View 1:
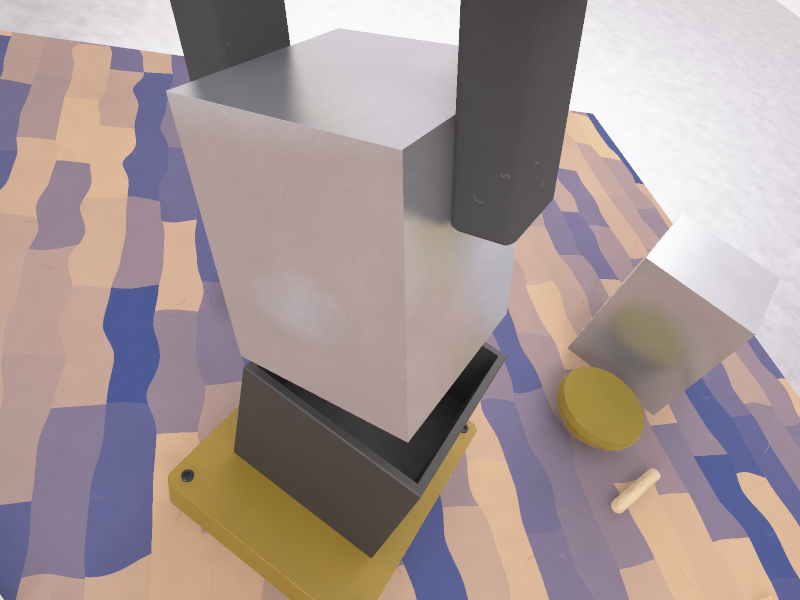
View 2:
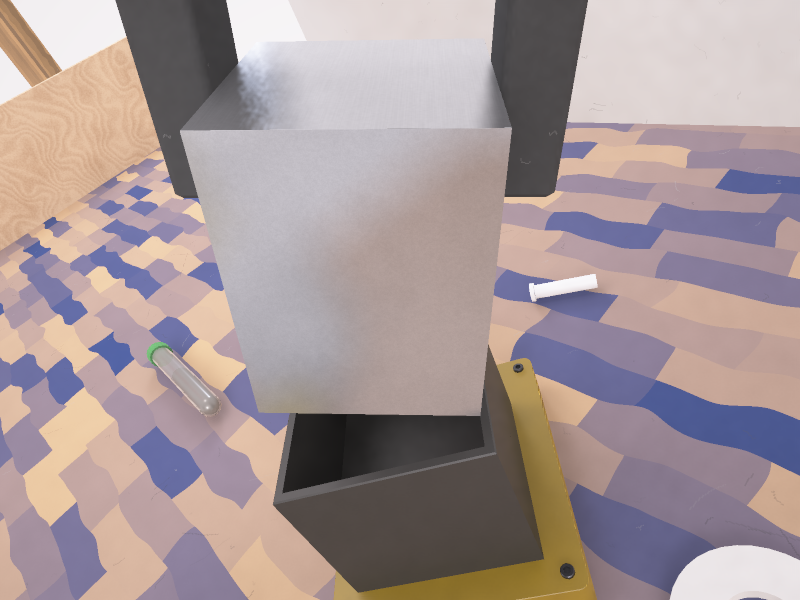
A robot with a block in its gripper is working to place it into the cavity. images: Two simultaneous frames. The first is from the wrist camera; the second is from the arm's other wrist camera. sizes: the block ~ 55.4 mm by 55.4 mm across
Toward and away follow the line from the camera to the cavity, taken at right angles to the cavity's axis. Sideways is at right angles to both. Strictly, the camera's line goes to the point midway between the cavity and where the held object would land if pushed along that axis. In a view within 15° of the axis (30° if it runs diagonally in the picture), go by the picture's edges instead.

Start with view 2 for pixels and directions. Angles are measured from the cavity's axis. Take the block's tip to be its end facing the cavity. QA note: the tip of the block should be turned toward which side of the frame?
Right
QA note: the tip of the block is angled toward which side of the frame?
Left
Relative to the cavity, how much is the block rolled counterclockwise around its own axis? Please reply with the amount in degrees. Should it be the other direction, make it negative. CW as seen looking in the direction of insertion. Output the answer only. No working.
-3
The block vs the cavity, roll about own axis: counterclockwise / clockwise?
Clockwise
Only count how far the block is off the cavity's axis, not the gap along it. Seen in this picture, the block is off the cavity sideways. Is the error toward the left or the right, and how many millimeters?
Toward the right, 6.1 mm
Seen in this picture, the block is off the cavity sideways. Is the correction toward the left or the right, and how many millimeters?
Toward the left, 6.1 mm
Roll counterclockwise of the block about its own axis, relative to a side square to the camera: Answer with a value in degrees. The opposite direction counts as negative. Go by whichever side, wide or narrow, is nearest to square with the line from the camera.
-6
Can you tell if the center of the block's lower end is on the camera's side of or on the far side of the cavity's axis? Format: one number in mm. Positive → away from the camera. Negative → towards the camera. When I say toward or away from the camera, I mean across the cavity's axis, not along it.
3.0
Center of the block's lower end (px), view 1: [378, 334]
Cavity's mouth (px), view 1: [387, 360]
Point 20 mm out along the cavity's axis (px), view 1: [404, 322]
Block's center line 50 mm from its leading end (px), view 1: [368, 175]
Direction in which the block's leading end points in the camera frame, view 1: [0.02, 0.77, 0.63]
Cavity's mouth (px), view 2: [380, 389]
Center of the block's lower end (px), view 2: [376, 338]
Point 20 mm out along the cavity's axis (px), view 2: [353, 343]
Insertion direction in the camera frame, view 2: [0.36, 0.72, 0.59]
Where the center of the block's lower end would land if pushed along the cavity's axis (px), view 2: [395, 372]
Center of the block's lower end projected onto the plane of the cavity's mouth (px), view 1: [366, 362]
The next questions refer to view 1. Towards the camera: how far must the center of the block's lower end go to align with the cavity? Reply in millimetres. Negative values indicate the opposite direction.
-3.9
